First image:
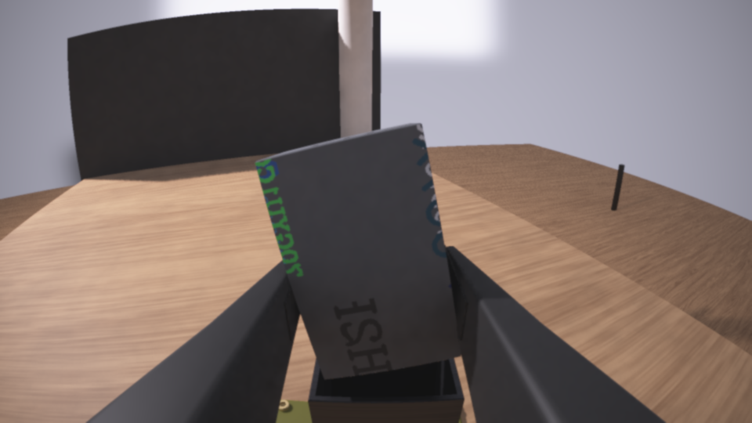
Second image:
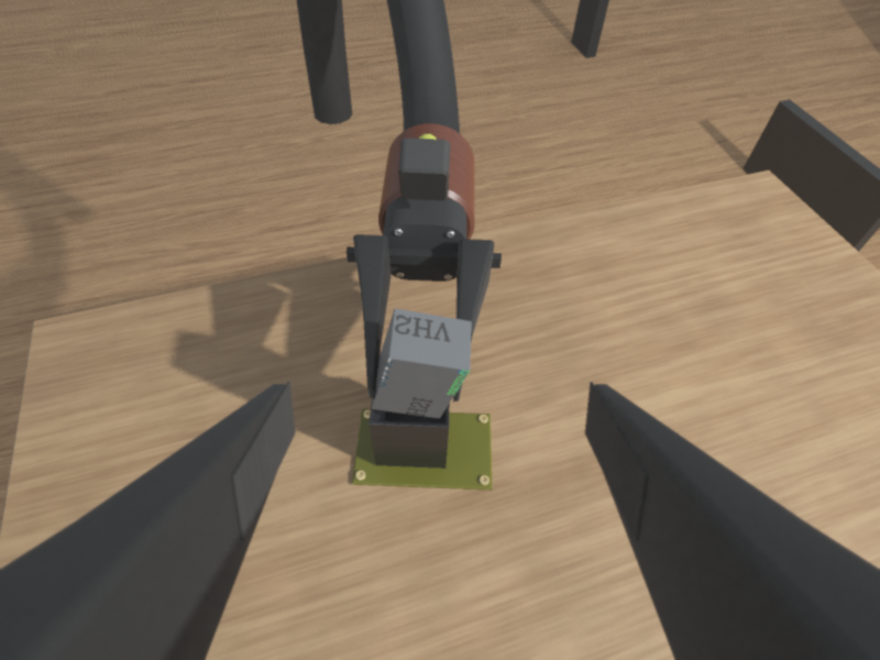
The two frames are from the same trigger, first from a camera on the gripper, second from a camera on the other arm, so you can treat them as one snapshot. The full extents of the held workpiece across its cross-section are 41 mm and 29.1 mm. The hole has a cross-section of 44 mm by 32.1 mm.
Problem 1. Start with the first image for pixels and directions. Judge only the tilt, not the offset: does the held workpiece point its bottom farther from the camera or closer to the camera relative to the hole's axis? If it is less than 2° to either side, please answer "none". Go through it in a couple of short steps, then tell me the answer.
If it were straight, the held workpiece would be seen about 49° from end-on
It's seen about 56° from end-on
Its top leans 56 - 49 = 7° farther from the camera, so its bottom points closer to the camera
Answer: Closer
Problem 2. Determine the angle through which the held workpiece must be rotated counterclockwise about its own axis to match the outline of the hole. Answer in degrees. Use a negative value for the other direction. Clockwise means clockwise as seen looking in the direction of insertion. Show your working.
Across its bottom, its midline runs from [330, 352] to [452, 330]
Matched to the hole, that would run from [330, 352] to [452, 330]
So it's rolled about 0°
Answer: 0
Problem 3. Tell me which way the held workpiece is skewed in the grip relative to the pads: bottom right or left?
Right
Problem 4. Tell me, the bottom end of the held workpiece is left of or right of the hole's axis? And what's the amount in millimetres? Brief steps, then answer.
Bottom at [390, 342], hole at [385, 362]
Gap along the axis ≈ 8.9 mm
Pushed straight in, it lands at [390, 362]
Its miss has a component of 4.8 px right
Scale that way ≈ 2.94 px/mm
Offset = 4.8 / 2.94 = 1.6 mm
Answer: 1.6 mm right
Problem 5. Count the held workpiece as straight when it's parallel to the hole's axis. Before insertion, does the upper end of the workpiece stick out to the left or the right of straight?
left
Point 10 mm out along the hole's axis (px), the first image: [385, 340]
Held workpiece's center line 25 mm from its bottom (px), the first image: [374, 275]
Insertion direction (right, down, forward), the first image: [0.00, 0.94, 0.35]
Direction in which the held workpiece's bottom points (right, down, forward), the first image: [0.21, 0.95, 0.23]
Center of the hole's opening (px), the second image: [410, 399]
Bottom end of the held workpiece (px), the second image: [407, 391]
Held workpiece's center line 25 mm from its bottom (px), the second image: [415, 373]
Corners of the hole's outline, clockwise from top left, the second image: [377, 375], [447, 378], [445, 423], [372, 420]
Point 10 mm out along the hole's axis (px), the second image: [410, 390]
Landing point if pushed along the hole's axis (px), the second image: [408, 398]
